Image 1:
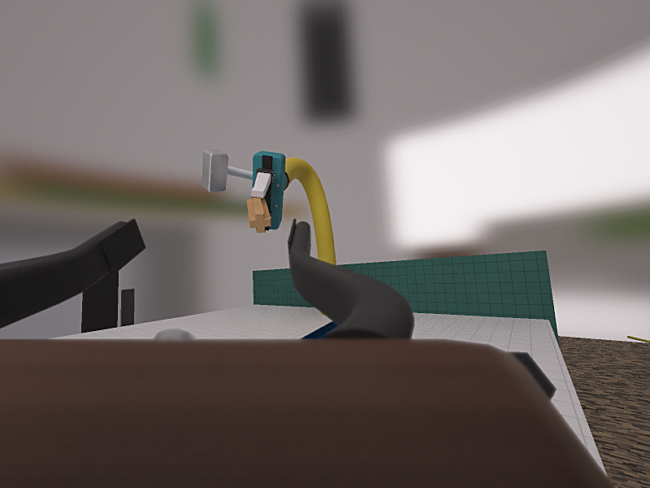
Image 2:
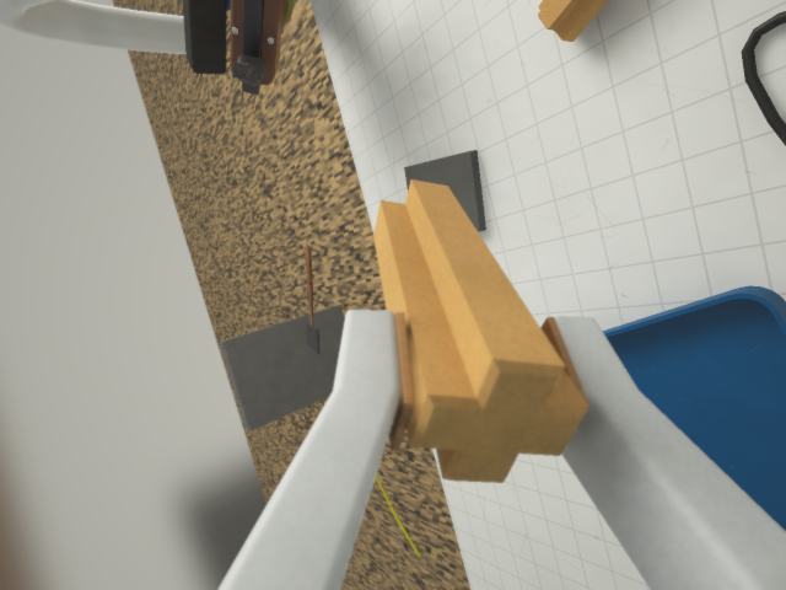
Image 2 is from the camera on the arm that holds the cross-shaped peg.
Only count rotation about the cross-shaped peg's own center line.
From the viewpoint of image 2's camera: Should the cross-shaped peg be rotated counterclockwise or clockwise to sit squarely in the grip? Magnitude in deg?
Counterclockwise, 6°
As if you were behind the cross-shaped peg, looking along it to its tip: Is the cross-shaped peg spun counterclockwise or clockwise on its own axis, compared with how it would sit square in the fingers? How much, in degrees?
Clockwise, 6°
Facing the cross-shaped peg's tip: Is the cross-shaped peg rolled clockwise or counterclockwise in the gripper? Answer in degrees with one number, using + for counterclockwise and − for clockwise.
6
